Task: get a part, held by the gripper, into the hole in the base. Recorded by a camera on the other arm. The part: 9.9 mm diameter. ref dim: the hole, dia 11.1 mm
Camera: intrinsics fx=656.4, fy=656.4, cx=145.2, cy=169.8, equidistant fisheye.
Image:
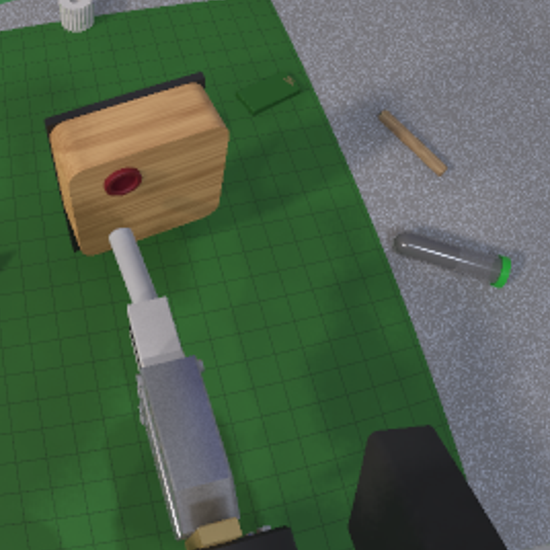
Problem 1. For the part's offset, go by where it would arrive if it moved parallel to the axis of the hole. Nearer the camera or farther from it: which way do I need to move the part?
Farther from it.

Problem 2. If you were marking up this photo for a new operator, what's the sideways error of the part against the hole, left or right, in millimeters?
Left, 9.8 mm

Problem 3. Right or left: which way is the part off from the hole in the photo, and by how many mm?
Left, 9.8 mm
